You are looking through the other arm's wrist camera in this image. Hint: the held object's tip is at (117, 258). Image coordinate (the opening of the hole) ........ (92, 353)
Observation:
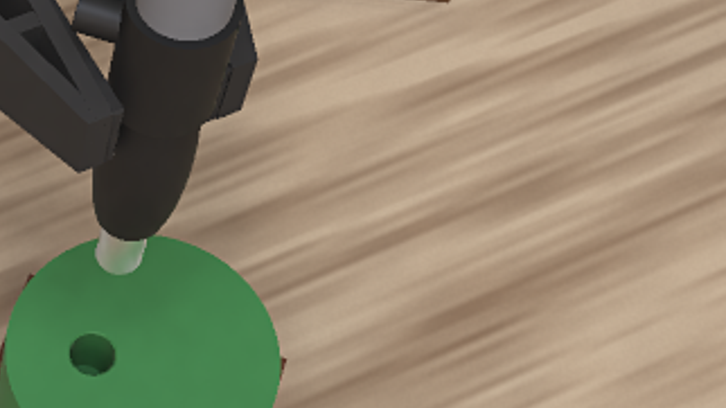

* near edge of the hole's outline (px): (87, 373)
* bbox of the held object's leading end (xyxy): [99, 243, 136, 274]
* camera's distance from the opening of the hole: 27.2 cm
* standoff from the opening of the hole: 30 mm
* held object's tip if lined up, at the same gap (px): (118, 260)
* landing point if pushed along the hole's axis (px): (91, 352)

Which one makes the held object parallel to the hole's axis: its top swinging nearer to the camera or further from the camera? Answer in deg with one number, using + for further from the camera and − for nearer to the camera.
-3

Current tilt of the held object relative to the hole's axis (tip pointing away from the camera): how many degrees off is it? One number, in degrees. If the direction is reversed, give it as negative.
-3
